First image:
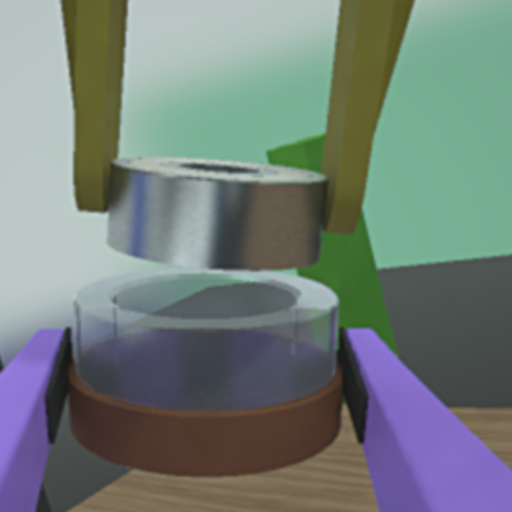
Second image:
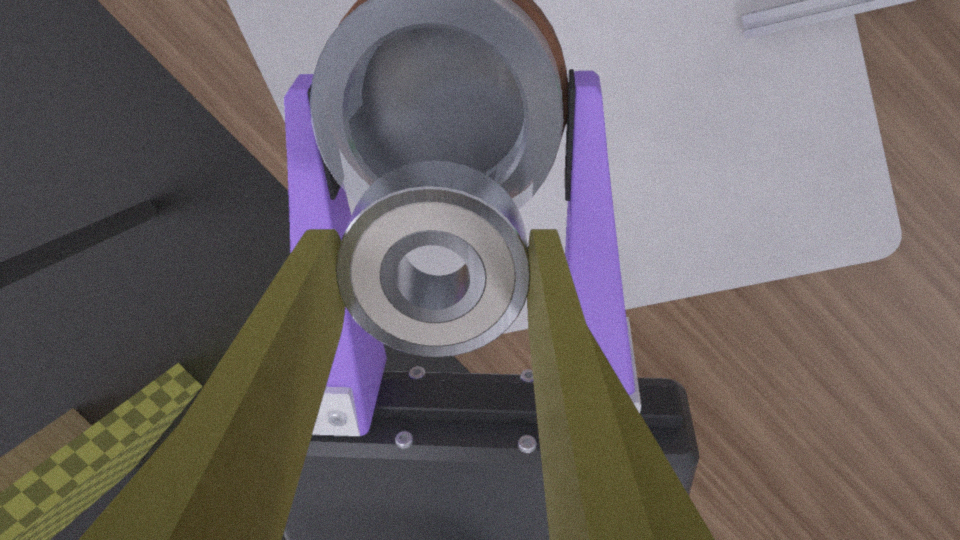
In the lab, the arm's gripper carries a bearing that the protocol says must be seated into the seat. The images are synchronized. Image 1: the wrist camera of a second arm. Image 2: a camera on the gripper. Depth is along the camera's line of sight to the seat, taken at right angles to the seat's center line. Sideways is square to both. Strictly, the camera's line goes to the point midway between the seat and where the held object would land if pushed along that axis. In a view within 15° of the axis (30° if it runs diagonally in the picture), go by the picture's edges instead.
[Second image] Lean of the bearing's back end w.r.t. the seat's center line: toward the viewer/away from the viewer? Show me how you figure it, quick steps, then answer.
If it were straight, the bearing would be seen about 28° from end-on
It's seen about 27° from end-on
Its back end leans 28 - 27 = 1° toward the viewer, so its leading end points away from the viewer
Final answer: toward

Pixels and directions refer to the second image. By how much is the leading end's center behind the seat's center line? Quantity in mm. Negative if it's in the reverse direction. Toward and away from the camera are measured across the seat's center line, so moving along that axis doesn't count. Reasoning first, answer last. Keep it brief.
The second image: leading end at (437, 245), seat at (434, 121)
The first image: leading end at (213, 247), seat at (205, 293)
Let g be the gap along the axis, d the offset away from the second image's camera, and s the offset to the right in the second image
s ≈ 8.3 mm
In the second image it looks 19.7 mm out along the axis: 0.32 g + 0.94 d - 0.1 s = 19.7
In the first image it looks 7.0 mm out along the axis: 0.97 g - 0.22 d - 0.09 s = 7.0
Solving: g = 12.0 mm, d = 17.8 mm
Final answer: 17.8

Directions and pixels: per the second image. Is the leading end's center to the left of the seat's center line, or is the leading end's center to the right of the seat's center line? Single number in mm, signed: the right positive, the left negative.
8.3

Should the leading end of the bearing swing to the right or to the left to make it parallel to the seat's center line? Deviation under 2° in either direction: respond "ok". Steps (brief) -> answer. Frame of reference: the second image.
Leading end at (437, 245)
10 mm back along its center line: (433, 272)
If it were straight, that would be at (429, 272)
The difference has a component of 4.0 px to the right
At about 5.89 px/mm, that's 4.0 / 5.89 = 0.7 mm
Its back end leans asin(0.7 / 10) = 4° that way, so its leading end points to the left
Final answer: right

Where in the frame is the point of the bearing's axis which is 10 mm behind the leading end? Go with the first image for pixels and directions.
(218, 182)

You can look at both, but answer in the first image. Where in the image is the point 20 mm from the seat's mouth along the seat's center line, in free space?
(205, 181)

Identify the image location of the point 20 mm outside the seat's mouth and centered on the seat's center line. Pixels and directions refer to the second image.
(417, 158)

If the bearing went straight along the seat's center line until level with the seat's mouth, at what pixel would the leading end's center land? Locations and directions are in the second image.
(445, 218)

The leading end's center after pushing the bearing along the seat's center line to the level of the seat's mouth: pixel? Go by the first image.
(212, 323)
